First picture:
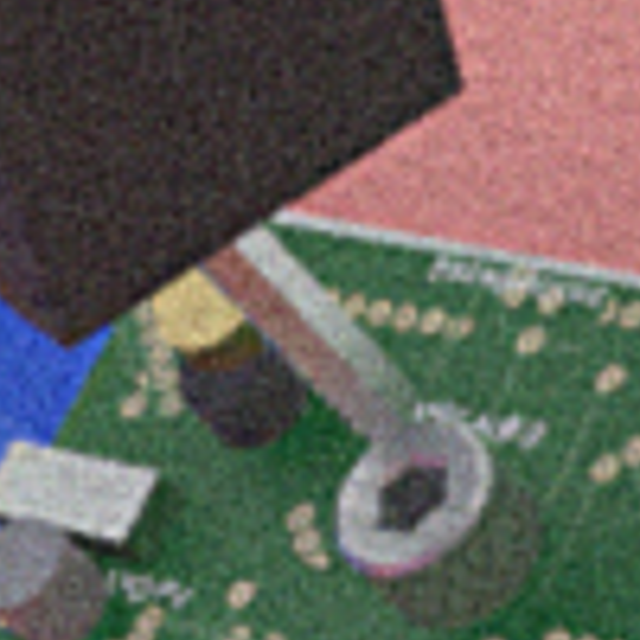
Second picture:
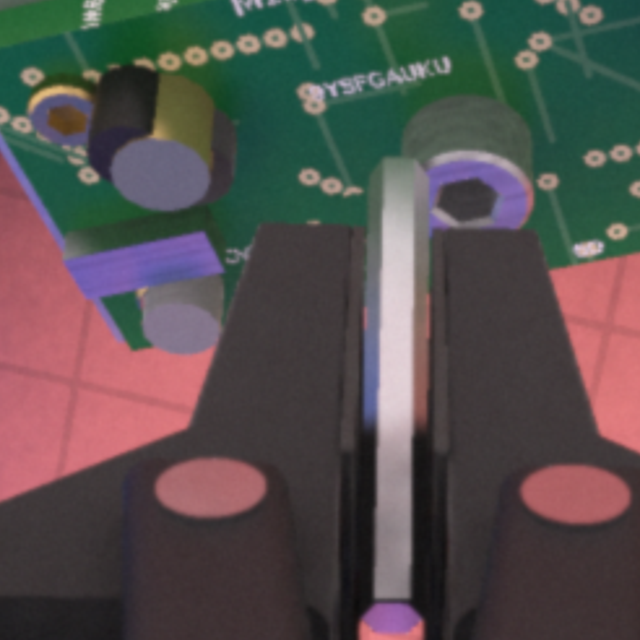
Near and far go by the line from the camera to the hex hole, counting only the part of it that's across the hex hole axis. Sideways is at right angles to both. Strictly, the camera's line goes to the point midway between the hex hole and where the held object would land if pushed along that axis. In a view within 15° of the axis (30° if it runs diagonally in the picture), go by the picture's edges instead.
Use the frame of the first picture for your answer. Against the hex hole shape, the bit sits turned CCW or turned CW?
CW
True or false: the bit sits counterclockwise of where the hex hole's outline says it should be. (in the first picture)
False.
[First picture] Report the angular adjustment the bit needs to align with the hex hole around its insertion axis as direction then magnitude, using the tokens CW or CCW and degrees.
CCW 18
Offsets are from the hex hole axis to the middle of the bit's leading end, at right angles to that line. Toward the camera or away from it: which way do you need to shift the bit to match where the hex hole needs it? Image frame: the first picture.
Toward
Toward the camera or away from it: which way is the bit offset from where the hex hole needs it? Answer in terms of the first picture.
Away
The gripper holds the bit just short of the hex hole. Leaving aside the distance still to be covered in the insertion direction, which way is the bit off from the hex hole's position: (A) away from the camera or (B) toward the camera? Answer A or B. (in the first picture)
A
